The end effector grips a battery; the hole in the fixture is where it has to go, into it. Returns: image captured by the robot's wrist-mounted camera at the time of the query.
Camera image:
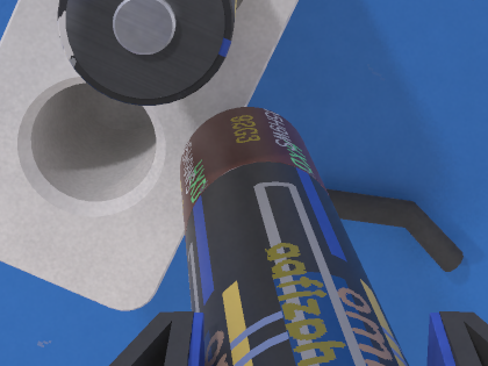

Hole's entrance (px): [91, 147]
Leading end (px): [244, 167]
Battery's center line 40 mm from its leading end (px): [285, 319]
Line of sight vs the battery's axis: 25.5 degrees
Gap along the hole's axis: 6 mm
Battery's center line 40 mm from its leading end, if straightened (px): [238, 323]
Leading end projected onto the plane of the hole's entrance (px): [245, 153]

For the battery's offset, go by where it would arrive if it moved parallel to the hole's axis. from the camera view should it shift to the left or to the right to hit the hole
to the left

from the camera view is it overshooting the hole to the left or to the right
to the right

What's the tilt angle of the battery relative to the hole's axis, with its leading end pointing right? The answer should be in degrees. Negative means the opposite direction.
-7.4

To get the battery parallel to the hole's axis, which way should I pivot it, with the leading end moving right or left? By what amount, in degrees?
Right, 7.4 degrees

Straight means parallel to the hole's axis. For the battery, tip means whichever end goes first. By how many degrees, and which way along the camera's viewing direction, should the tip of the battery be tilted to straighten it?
2.3° toward the camera

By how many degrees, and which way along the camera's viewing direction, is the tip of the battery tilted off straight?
2.3° away from the camera
